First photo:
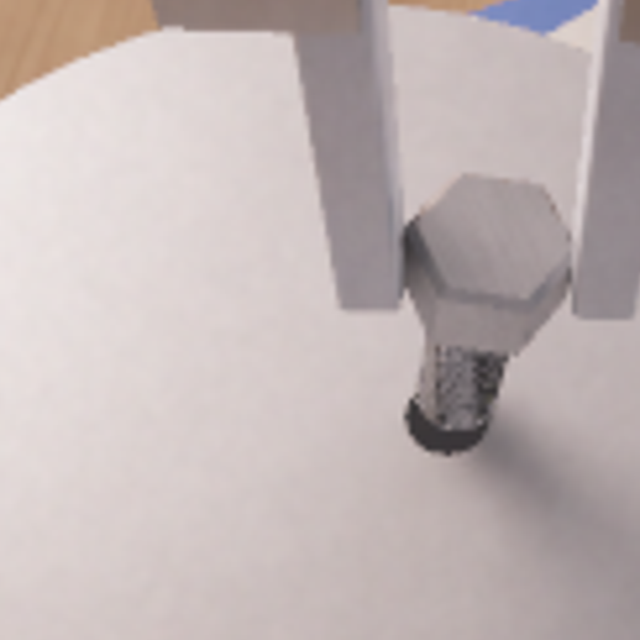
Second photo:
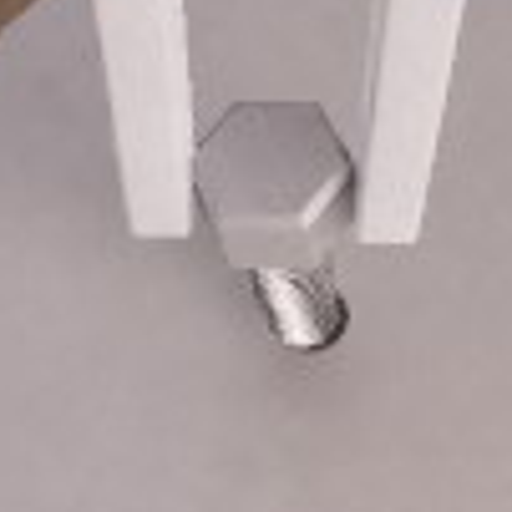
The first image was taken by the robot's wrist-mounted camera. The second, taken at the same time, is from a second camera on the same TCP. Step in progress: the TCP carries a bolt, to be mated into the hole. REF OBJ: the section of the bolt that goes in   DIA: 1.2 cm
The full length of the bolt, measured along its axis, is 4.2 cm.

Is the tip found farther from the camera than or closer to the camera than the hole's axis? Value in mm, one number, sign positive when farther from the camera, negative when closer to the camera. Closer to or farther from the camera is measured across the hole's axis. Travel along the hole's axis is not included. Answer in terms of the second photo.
-1.7
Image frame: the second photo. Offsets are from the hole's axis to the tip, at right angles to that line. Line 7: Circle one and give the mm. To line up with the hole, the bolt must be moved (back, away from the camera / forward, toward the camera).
Back, away from the camera, 1.7 mm
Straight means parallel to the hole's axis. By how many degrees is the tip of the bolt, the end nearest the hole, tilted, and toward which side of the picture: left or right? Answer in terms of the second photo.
7° to the right
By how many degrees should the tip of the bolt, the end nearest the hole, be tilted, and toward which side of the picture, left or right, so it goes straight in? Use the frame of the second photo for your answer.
7° to the left
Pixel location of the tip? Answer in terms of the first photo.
(455, 396)
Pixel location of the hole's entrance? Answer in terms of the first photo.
(447, 416)
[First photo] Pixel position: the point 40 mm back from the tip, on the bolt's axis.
(492, 242)
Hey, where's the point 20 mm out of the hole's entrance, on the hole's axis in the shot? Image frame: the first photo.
(444, 350)
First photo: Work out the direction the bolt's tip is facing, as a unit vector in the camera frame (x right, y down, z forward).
[-0.12, 0.43, 0.89]
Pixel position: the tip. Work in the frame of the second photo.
(301, 314)
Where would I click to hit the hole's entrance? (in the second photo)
(308, 315)
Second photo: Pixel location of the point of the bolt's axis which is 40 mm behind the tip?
(269, 166)
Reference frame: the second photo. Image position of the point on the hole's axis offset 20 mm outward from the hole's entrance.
(312, 249)
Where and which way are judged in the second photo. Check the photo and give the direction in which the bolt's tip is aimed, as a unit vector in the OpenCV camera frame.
[0.13, 0.43, 0.89]
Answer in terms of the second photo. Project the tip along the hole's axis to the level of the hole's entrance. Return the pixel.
(300, 324)
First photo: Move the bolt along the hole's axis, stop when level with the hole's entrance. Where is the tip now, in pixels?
(455, 407)
